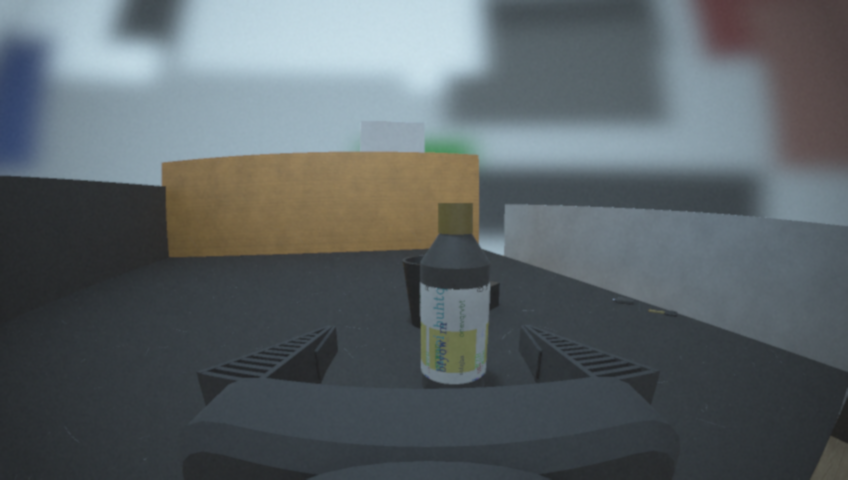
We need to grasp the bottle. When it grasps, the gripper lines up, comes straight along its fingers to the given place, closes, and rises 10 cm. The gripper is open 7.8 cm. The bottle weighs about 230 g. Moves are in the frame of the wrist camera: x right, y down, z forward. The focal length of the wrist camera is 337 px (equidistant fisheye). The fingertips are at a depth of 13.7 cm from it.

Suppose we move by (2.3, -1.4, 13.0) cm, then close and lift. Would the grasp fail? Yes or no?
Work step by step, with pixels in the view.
Open fingertips: (405, 276) and (502, 275)
Their height above the table: 10.1 cm
Way in: clear.
The fingers overlap it by 2.1 cm from their tips.
Width at the pads: 5.4 cm
Once gripped, the pads press on it about 15° from head-on.
Weight: about 230 g
Center of mass: (454, 314)
The pads can hold that.
Answer: No

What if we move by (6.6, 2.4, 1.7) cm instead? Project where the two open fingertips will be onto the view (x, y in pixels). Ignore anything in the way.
(483, 376) and (620, 362)

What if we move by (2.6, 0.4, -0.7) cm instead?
(395, 356) and (578, 348)
